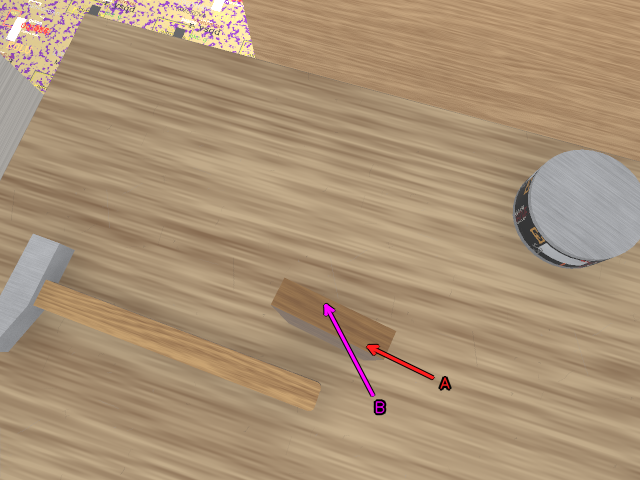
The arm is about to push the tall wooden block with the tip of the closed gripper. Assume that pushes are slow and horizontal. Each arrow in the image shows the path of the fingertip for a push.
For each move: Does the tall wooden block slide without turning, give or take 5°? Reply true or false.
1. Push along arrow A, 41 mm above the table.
true
